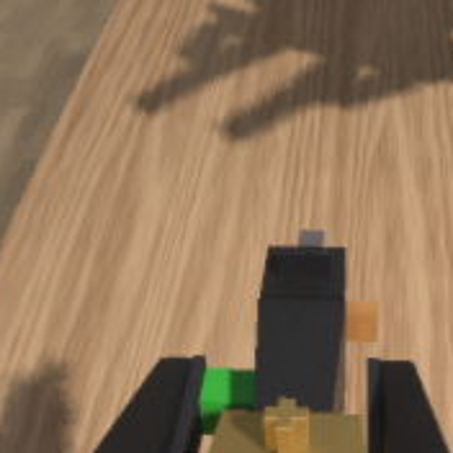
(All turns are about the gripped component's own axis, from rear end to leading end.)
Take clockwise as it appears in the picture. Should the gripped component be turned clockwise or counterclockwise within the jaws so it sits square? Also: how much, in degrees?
counterclockwise, 1°
